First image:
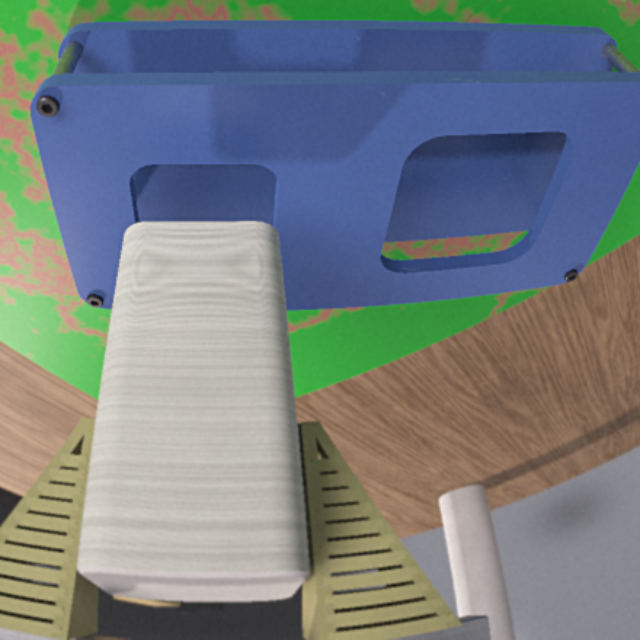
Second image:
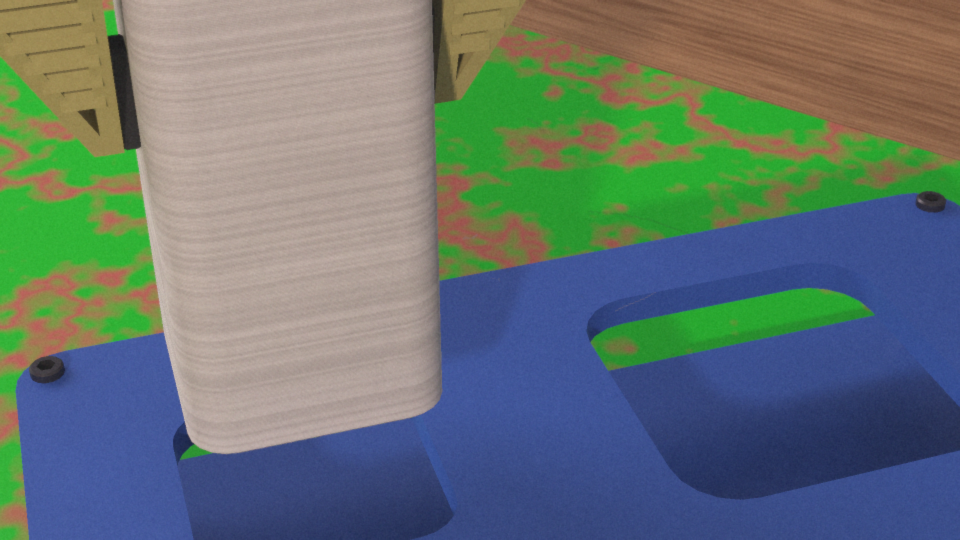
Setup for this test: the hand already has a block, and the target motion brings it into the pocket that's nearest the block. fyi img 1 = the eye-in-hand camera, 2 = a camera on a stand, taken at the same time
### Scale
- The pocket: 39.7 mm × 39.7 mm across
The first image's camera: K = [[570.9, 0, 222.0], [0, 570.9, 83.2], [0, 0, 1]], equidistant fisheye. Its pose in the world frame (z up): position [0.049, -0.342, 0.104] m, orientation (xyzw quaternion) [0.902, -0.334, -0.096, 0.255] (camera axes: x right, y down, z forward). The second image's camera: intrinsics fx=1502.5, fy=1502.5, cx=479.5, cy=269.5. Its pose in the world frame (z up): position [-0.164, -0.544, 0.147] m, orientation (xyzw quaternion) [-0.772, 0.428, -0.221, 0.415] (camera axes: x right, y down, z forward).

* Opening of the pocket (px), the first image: (204, 218)
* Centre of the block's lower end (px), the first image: (203, 269)
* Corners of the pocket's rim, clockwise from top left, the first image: (126, 164), (279, 163), (272, 263), (141, 263)
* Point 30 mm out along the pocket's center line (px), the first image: (201, 304)
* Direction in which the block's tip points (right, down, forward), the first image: [0.00, -0.52, 0.85]
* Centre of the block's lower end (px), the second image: (299, 362)
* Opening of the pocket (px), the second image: (311, 469)
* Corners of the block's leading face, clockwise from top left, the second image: (165, 318), (384, 279), (445, 410), (200, 460)
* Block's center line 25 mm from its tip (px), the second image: (286, 221)
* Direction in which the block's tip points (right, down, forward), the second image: [0.01, 0.83, 0.56]
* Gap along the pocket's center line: 19.9 mm
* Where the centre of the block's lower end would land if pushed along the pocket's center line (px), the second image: (309, 463)
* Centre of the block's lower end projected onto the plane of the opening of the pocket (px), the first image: (205, 215)

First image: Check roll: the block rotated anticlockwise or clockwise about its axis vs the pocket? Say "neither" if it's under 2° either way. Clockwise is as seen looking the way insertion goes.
neither

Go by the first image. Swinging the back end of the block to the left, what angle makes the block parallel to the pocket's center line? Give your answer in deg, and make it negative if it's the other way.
0

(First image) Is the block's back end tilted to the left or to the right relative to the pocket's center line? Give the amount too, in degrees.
0°

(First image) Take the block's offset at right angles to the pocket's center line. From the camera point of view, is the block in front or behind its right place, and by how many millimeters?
In front, 1.4 mm

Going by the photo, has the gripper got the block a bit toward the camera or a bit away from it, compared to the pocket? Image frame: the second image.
A bit away from the camera, 1.4 mm.

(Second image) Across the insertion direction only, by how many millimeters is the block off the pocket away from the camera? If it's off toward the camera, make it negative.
+1.4 mm
